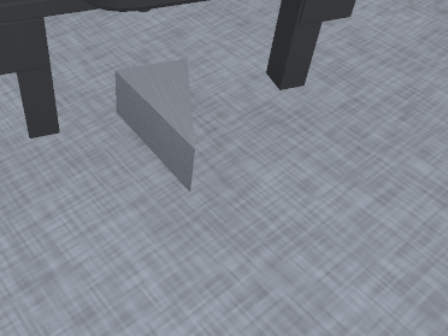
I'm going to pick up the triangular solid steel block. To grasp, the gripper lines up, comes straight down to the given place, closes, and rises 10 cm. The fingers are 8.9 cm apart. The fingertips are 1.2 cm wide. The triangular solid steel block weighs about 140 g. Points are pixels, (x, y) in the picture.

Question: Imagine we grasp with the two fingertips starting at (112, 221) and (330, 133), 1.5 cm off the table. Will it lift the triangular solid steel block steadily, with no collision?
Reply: No
